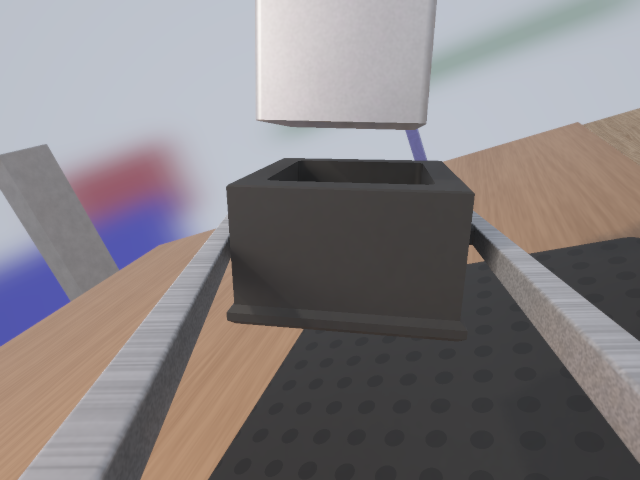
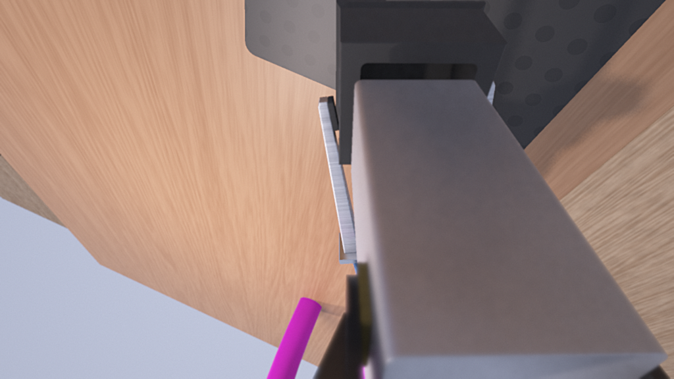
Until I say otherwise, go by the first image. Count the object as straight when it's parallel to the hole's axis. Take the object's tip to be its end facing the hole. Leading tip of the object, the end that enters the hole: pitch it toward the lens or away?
Away

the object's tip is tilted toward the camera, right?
yes

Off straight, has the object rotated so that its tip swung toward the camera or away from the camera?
Toward the camera

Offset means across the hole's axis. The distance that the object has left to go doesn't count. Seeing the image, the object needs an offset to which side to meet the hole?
The right

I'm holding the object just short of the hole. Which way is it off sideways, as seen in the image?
Left.
